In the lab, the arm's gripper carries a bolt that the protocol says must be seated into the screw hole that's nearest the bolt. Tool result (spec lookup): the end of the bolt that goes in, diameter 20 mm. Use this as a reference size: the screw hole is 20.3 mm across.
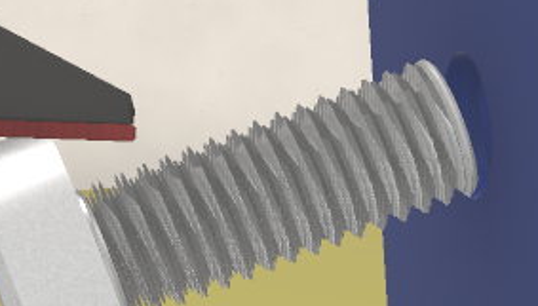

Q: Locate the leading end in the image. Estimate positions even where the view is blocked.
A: (450, 125)

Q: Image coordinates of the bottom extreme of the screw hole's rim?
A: (473, 199)

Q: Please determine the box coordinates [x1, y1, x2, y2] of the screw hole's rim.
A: [443, 51, 491, 199]

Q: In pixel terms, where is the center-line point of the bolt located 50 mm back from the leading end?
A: (102, 257)

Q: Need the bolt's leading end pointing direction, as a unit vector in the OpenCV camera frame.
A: [0.92, -0.36, 0.15]

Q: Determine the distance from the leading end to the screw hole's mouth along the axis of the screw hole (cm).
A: 0.35 cm

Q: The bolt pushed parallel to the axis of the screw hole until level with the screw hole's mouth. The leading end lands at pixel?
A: (475, 122)

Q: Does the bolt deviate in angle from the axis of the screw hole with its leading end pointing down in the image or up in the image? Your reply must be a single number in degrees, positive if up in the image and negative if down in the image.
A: 15

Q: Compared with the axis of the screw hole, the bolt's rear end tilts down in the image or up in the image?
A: down

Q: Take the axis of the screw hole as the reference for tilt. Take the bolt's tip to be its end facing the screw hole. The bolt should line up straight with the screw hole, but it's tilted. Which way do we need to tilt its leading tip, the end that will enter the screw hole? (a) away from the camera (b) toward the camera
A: a

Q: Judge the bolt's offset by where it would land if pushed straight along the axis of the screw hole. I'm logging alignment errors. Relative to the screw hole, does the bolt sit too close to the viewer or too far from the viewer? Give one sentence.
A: It sits too close to the viewer.

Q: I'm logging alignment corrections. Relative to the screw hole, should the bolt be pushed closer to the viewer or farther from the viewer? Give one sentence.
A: It should be pushed farther from the viewer.

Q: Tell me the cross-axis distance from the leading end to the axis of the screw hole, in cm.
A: 0.37 cm
